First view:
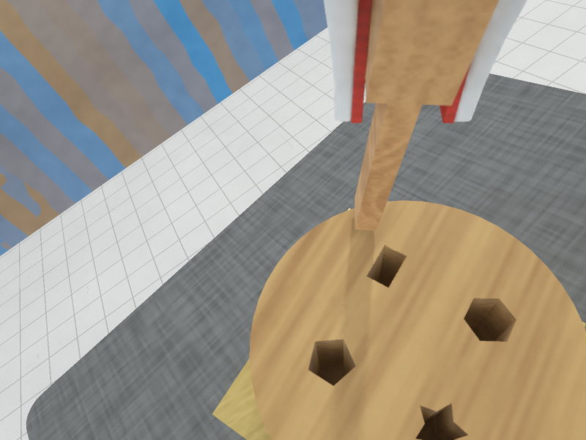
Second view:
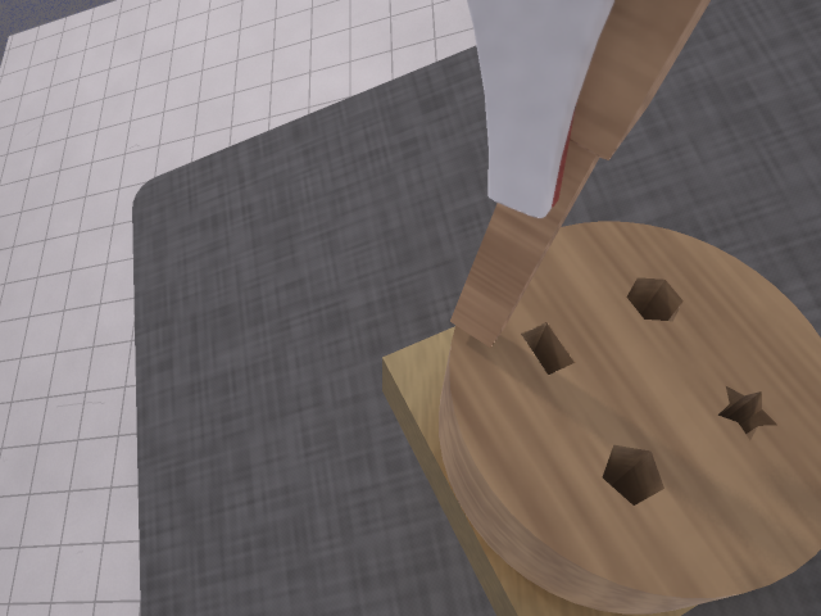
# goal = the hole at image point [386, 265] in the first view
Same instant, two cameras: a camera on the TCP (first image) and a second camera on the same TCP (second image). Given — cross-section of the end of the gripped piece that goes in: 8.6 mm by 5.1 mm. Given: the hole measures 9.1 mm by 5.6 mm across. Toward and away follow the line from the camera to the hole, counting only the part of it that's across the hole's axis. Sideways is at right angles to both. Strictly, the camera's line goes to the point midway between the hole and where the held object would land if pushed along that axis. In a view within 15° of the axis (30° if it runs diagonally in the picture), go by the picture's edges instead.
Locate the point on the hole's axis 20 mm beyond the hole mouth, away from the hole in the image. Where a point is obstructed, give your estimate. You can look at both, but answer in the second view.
x=577, y=287
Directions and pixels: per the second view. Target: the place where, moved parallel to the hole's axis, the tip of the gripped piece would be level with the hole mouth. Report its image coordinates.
x=475, y=332
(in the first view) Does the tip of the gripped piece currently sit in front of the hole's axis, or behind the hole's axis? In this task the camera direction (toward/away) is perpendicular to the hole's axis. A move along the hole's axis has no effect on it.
Behind
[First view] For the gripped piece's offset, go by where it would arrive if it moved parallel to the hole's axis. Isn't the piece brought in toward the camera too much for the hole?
No
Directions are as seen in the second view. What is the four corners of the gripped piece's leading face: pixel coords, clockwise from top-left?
x=464, y=302, x=504, y=328, x=490, y=348, x=449, y=321
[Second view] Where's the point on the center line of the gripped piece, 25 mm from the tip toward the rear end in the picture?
x=518, y=238
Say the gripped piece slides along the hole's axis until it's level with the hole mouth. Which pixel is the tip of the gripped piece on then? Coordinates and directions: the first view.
x=365, y=219
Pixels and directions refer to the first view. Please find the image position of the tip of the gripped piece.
x=365, y=213
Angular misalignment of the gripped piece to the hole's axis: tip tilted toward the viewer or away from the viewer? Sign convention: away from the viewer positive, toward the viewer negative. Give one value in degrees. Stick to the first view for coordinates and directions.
4.2
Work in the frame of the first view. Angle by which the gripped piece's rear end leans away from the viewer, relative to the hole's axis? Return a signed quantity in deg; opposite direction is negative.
-4.2
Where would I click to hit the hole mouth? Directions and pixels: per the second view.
x=547, y=348
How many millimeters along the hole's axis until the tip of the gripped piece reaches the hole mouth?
2.7 mm
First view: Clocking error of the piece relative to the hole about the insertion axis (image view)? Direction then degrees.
CCW 29.4 deg
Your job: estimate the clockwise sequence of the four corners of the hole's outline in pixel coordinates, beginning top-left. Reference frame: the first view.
x=384, y=245, x=406, y=256, x=388, y=287, x=366, y=275
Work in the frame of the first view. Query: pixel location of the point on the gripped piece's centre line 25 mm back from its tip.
x=381, y=158
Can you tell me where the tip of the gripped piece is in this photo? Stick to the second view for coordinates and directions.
x=477, y=324
